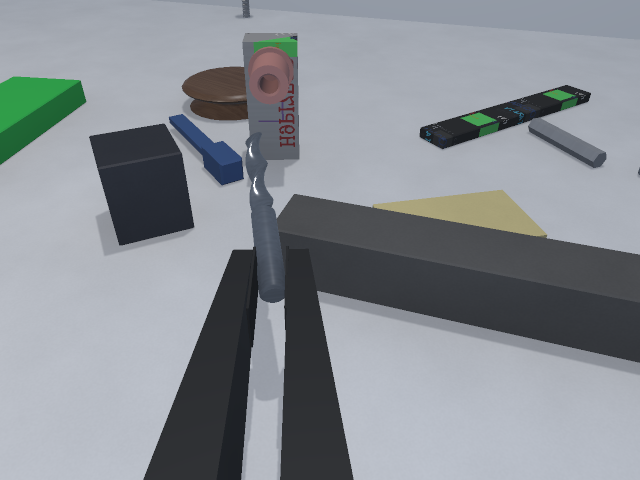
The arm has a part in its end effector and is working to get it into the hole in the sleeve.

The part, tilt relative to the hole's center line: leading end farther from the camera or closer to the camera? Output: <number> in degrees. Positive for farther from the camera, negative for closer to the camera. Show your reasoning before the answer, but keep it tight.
If it were straight, the part would be seen about 26° from end-on
It's seen about 35° from end-on
Its back end leans 35 - 26 = 9° farther from the camera, so its leading end points closer to the camera
Final answer: -9
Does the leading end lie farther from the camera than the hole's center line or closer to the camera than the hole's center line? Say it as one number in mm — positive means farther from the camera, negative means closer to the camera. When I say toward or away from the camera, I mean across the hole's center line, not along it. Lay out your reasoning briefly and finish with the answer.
Leading end at (253, 138), hole at (269, 85)
Gap along the axis ≈ 52.6 mm
Pushed straight in, it lands at (261, 89)
Its miss has a component of 5.4 px farther from the camera
Scale that way ≈ 2.14 px/mm
Offset = 5.4 / 2.14 = 2.5 mm
Final answer: +2.5
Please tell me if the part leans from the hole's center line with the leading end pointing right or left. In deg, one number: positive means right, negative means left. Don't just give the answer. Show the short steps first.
Leading end at (253, 138)
50 mm back along its center line: (265, 233)
If it were straight, that would be at (241, 212)
The difference has a component of 27.6 px right
At about 3.36 px/mm, that's 27.6 / 3.36 = 8.2 mm
Its back end leans asin(8.2 / 50) = 9° that way, so its leading end points left
Final answer: -9
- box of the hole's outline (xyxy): [259, 75, 278, 94]
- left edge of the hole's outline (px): (259, 83)
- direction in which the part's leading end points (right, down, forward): [-0.16, -0.71, 0.68]
